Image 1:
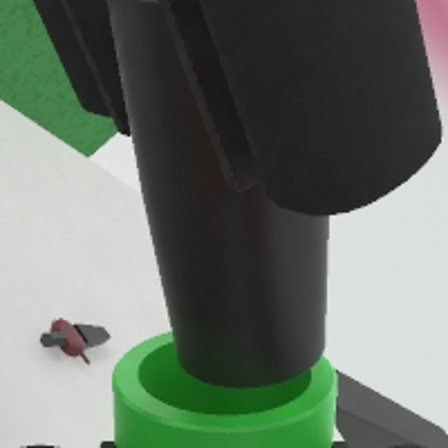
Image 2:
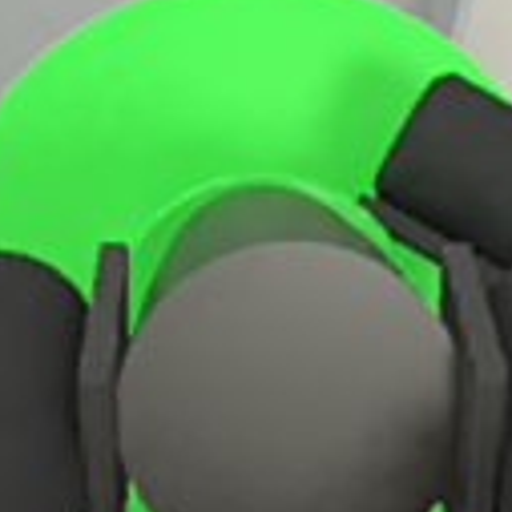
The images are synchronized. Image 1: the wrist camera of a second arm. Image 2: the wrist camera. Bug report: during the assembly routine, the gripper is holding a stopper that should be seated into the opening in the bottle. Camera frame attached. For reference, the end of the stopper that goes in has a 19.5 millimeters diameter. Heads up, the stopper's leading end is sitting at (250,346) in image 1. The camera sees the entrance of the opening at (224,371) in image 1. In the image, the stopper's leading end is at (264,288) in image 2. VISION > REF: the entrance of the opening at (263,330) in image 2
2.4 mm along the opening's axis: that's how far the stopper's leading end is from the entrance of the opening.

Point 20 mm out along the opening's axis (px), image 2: (268,348)
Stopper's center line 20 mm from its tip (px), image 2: (275,341)
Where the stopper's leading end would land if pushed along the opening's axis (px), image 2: (263,287)
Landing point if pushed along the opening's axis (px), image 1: (250,365)
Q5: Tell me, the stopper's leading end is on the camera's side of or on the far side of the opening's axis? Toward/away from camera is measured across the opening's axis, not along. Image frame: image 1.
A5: Far side
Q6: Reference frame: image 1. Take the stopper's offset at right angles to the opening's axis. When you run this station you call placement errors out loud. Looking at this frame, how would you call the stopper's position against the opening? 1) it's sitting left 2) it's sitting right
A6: 2
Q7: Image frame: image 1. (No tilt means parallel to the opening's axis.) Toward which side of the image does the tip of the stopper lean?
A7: Right
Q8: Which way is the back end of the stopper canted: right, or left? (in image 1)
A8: It's canted left.
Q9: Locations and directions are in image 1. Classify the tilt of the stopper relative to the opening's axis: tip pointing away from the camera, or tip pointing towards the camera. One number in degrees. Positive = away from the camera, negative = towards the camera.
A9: +5
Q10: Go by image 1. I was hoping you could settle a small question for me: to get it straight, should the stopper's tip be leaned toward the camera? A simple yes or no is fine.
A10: Yes
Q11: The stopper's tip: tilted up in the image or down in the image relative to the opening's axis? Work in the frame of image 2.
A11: Up
